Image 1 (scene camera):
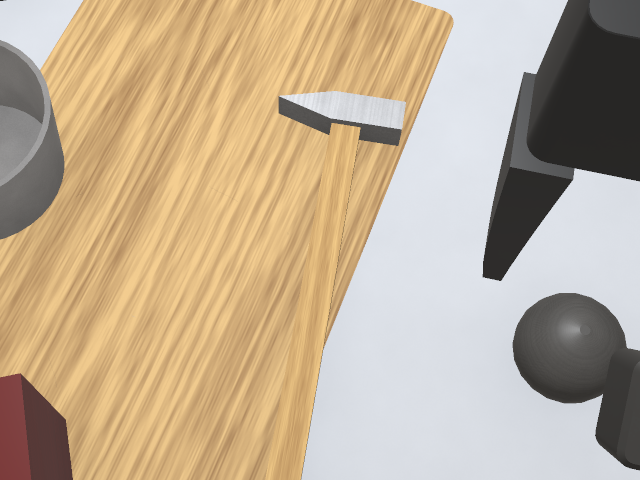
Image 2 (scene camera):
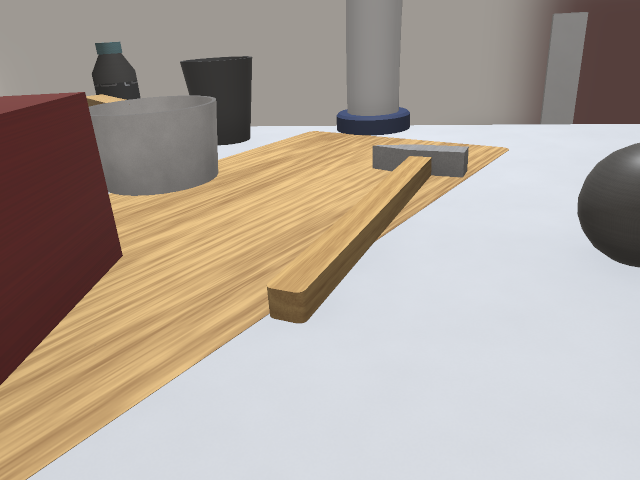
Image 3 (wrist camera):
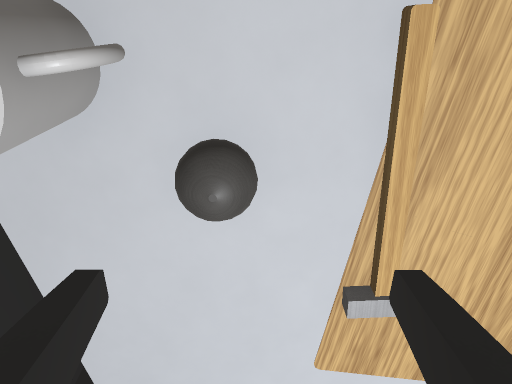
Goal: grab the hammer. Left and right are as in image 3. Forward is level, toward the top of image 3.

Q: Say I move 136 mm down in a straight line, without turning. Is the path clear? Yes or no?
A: Yes
